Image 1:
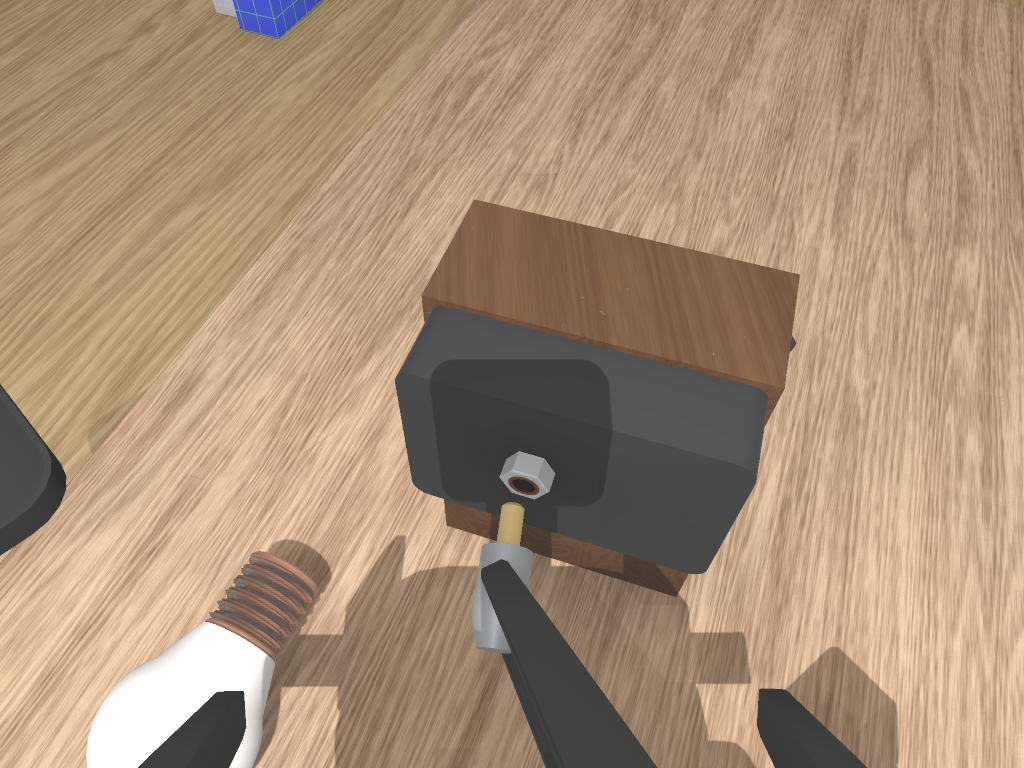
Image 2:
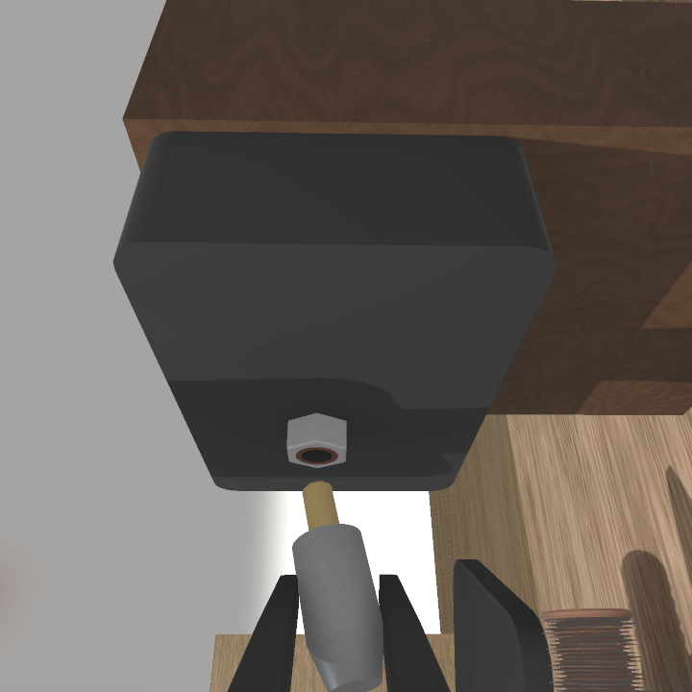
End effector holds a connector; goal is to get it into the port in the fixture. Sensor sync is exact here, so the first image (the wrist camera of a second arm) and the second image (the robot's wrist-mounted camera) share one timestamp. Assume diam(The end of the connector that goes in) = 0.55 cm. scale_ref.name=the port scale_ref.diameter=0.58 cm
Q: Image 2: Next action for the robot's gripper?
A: Tilt the connector's back end 11° to the left and 11° away from the viewer, pivoting on its leading end. Move the connector 0.0007 m toward the viewer. Then slide it straight in.
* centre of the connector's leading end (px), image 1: [513, 504]
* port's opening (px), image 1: [523, 485]
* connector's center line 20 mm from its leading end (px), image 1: [502, 588]
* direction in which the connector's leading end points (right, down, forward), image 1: [0.13, -0.89, 0.43]
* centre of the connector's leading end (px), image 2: [316, 486]
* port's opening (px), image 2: [316, 456]
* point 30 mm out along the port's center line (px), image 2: [312, 632]
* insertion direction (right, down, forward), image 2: [-0.01, -0.82, 0.57]
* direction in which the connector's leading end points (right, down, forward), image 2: [-0.21, -0.69, 0.69]
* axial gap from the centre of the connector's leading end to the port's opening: 0.0057 m
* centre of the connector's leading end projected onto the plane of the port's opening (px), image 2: [316, 457]
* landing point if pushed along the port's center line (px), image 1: [520, 484]
